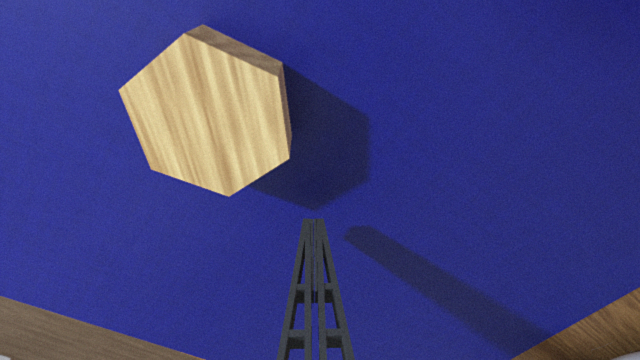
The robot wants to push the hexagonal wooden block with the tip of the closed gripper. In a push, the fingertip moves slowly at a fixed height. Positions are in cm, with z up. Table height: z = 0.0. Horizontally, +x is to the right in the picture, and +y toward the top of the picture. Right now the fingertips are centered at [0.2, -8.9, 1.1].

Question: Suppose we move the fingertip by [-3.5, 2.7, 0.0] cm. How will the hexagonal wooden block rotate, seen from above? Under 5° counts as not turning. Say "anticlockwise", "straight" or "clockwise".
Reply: clockwise

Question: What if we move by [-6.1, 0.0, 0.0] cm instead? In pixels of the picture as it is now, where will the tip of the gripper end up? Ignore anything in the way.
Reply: [160, 228]
